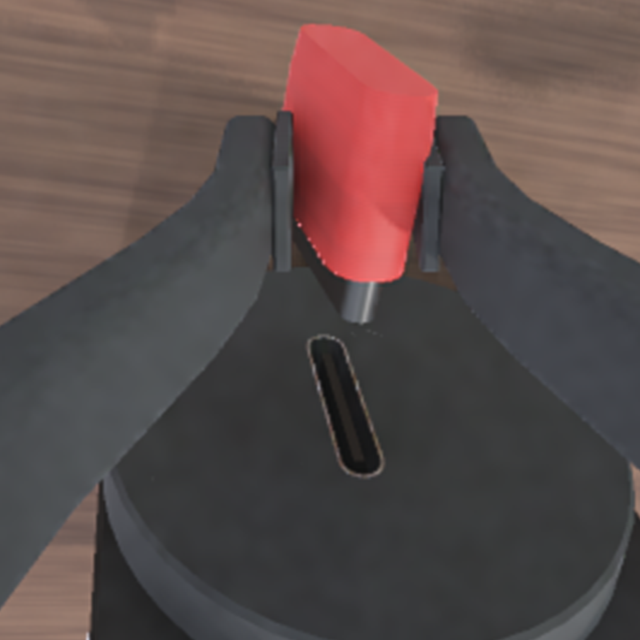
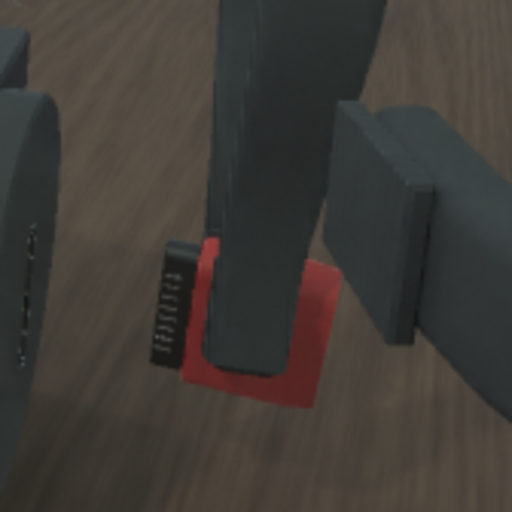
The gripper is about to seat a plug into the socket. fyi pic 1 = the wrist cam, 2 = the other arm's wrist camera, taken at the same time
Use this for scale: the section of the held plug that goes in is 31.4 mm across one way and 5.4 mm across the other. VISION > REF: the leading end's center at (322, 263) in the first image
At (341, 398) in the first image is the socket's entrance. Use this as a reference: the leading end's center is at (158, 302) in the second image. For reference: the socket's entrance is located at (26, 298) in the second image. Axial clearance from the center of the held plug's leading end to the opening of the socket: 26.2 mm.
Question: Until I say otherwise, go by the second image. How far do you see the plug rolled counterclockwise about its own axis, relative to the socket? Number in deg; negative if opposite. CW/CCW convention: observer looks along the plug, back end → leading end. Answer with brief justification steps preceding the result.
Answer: Across its leading end, its midline runs from (151, 359) to (167, 241)
Matched to the socket, that would run from (149, 365) to (169, 235)
So it's rolled about 9° counterclockwise
=> 9
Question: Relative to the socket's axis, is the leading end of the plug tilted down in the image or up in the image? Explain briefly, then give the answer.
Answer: Leading end at (158, 302)
30 mm back along its center line: (309, 337)
If it were straight, that would be at (310, 328)
The difference has a component of 9.1 px down in the image
At about 5.11 px/mm, that's 9.1 / 5.11 = 1.8 mm
Its back end leans asin(1.8 / 30) = 3° that way, so its leading end points up in the image
=> Up
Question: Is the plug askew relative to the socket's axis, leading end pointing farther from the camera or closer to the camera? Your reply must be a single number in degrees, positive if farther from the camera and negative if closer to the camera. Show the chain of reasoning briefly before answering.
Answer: If it were straight, the plug would be seen about 89° from end-on
It's seen about 86° from end-on
Its back end leans 89 - 86 = 3° closer to the camera, so its leading end points farther from the camera
=> 3
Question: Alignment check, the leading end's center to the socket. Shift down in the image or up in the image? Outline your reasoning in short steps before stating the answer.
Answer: Leading end at (158, 302), socket at (26, 298)
Gap along the axis ≈ 26.2 mm
Pushed straight in, it lands at (32, 280)
Its miss has a component of 18.1 px up in the image
Scale that way ≈ 4.9 px/mm
Offset = 18.1 / 4.9 = 3.7 mm
=> Down
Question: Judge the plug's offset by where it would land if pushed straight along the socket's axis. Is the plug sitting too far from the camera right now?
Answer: Yes
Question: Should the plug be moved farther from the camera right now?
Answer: No
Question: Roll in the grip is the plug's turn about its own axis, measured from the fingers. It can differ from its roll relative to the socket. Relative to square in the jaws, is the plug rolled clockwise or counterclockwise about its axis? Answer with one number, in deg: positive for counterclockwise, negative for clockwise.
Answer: 20
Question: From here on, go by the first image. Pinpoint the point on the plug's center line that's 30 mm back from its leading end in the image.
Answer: (359, 78)
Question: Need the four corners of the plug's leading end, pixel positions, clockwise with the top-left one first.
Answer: (276, 215), (306, 215), (379, 322), (343, 324)
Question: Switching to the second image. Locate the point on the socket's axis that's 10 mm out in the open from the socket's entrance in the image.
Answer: (75, 306)
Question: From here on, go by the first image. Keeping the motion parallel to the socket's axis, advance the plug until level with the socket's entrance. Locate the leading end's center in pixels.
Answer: (305, 402)
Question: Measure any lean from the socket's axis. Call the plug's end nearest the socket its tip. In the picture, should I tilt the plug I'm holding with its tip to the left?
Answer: No
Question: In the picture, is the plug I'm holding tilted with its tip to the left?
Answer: Yes
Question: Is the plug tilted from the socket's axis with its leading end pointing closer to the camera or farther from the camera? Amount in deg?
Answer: Closer, 3 degrees
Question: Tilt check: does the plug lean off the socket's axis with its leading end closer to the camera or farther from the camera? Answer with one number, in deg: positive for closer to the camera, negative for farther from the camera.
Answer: 3
